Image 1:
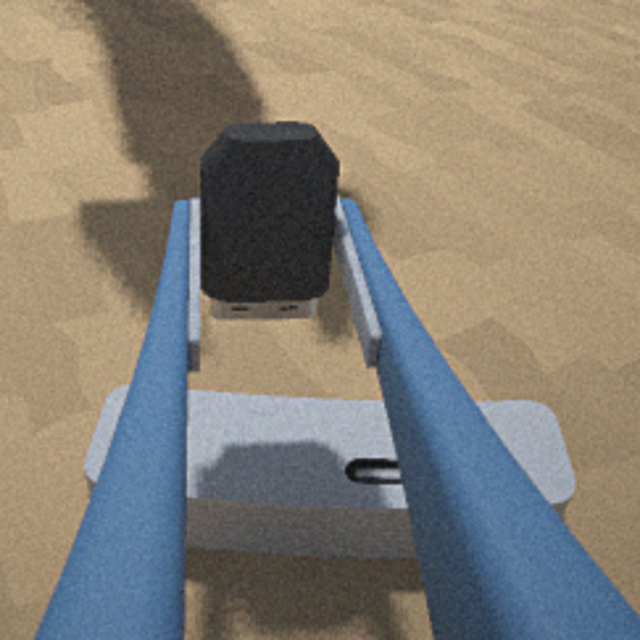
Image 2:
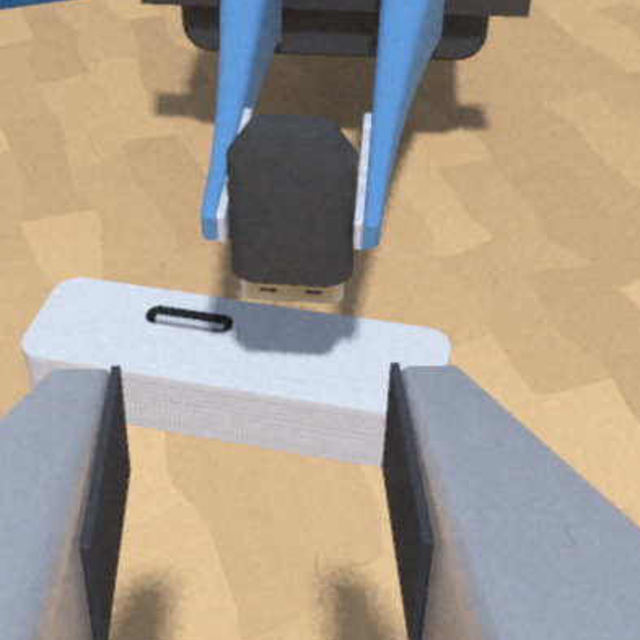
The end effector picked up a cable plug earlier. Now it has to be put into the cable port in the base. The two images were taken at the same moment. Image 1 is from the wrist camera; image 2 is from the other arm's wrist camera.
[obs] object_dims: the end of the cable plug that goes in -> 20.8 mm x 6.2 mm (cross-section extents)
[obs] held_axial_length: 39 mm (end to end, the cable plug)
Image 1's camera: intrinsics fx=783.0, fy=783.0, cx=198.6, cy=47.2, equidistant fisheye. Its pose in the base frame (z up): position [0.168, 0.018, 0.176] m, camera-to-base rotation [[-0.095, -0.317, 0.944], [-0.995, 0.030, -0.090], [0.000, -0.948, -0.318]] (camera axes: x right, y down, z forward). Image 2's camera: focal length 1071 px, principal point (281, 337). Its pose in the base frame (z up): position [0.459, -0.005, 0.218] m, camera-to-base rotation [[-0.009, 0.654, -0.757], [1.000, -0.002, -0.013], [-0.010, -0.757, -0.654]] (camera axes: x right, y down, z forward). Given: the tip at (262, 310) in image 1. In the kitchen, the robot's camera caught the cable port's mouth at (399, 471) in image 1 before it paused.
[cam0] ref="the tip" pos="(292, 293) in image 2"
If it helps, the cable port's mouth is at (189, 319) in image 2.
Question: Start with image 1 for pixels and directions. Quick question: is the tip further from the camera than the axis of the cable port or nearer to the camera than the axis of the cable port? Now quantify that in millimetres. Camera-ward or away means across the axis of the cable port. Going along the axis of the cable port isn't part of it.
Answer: further, 14.3 mm
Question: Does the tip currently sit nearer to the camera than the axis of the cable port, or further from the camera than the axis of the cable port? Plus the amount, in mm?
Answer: further, 14.3 mm
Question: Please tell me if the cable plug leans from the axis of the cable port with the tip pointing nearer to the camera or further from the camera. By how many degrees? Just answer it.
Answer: 0 degrees
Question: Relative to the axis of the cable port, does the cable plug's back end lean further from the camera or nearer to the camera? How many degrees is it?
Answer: 0 degrees
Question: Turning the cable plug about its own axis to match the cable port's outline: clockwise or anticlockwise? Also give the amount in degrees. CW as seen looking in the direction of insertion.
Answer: clockwise, 8 degrees
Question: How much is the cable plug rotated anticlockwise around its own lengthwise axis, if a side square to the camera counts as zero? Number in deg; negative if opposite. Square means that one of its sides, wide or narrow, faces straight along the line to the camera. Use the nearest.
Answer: +6
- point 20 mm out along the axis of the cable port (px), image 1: (416, 400)
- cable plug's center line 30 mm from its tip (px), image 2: (291, 166)
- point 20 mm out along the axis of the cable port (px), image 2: (183, 250)
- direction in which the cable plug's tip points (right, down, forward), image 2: [0.01, 0.76, 0.65]
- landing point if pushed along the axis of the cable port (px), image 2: (292, 387)
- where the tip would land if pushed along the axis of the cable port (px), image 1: (257, 406)
